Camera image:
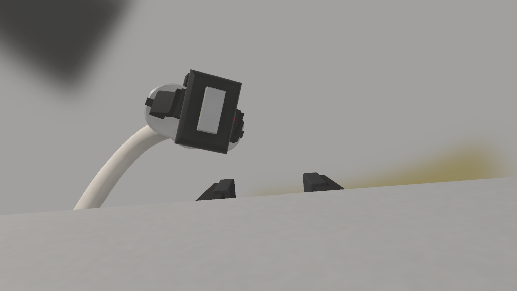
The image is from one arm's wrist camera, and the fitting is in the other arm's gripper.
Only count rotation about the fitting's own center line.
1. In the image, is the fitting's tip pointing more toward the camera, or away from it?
toward
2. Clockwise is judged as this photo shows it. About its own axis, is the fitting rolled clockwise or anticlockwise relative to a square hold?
anticlockwise
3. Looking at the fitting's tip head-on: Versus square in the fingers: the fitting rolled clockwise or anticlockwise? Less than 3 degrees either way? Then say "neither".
anticlockwise
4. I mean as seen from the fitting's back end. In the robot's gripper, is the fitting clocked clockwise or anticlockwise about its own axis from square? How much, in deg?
clockwise, 6 degrees
